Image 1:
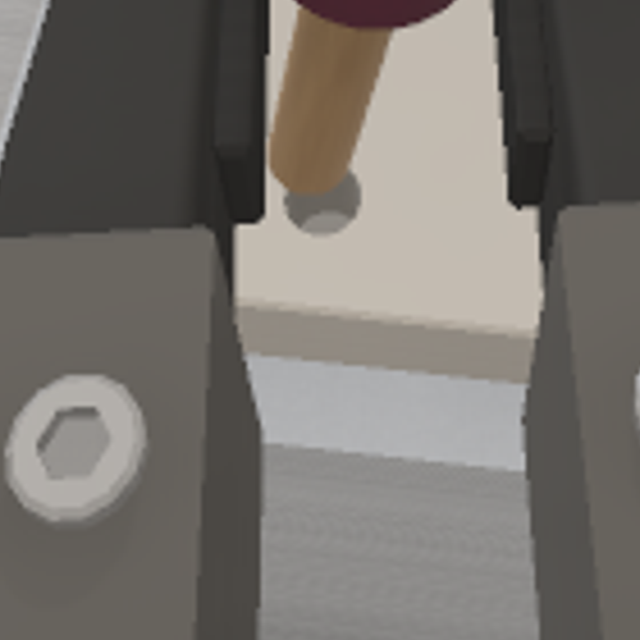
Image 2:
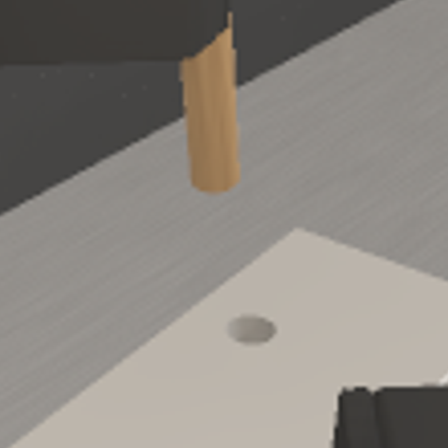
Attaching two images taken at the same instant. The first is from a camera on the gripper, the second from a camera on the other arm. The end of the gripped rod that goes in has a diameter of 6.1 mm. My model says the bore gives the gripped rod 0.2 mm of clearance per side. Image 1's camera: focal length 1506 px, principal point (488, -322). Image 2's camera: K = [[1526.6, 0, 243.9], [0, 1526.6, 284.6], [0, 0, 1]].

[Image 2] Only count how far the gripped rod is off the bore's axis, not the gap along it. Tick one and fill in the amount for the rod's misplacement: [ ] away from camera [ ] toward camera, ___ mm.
Away from camera, 2.3 mm
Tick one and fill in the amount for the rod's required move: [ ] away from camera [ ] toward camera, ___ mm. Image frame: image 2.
Toward camera, 2.3 mm
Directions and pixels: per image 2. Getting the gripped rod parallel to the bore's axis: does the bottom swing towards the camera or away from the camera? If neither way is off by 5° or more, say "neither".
towards
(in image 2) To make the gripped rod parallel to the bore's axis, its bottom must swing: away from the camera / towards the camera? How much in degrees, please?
towards, 9°
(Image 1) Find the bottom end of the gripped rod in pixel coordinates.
(309, 154)
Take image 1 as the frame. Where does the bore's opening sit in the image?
(322, 197)
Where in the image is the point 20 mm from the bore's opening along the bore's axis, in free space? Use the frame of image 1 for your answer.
(311, 86)
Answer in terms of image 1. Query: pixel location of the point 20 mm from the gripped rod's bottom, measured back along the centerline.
(346, 16)
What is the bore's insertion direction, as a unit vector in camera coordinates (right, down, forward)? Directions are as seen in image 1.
[-0.04, 0.67, 0.74]
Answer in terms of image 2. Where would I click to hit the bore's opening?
(250, 329)
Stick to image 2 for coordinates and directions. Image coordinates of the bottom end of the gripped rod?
(215, 178)
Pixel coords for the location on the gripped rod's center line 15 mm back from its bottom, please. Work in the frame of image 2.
(208, 74)
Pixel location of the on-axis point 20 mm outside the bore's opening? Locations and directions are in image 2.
(256, 193)
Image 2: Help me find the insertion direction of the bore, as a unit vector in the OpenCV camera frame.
[-0.03, 0.84, 0.53]
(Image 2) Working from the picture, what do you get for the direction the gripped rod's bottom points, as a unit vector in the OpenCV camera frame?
[0.04, 0.75, 0.65]
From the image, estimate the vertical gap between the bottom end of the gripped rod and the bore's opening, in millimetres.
20.6 mm
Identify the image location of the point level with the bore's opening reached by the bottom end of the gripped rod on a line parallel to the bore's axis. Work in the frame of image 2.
(211, 318)
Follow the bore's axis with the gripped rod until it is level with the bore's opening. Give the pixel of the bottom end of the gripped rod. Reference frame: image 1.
(321, 263)
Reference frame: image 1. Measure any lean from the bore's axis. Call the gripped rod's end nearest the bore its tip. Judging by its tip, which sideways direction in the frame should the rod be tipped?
Right
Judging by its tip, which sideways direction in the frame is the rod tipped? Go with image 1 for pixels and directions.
Left
